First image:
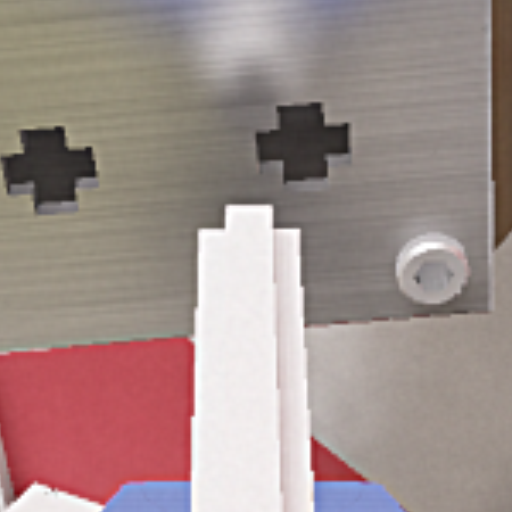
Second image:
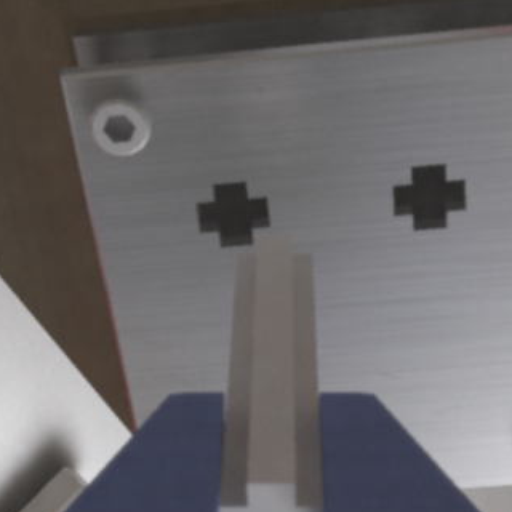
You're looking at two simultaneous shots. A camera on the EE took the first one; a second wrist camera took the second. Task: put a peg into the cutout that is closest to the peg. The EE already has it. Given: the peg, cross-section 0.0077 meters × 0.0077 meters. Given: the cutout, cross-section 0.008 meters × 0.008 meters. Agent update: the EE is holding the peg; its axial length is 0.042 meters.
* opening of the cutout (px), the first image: (303, 148)
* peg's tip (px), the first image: (248, 248)
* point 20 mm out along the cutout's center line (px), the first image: (310, 263)
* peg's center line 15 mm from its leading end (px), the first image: (250, 362)
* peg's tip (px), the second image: (274, 268)
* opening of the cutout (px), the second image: (233, 215)
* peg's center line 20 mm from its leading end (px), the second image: (273, 371)
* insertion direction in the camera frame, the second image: [0.00, -0.61, 0.79]
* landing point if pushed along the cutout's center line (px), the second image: (274, 201)
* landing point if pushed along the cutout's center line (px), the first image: (249, 167)

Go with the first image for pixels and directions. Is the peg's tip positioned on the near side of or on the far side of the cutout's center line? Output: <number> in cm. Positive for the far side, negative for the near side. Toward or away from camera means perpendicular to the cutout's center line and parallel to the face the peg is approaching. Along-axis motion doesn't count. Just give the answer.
+0.16

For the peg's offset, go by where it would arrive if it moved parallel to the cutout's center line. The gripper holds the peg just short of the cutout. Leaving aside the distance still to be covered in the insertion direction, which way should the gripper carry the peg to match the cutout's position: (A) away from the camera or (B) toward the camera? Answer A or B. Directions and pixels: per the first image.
B

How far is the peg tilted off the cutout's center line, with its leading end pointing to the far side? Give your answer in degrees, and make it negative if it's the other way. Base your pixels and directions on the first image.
-4

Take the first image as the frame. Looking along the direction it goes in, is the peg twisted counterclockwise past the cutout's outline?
No.

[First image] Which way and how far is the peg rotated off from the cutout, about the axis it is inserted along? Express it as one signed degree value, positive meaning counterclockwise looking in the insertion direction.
-6°

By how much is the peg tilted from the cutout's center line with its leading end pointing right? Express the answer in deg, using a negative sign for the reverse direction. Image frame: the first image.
0
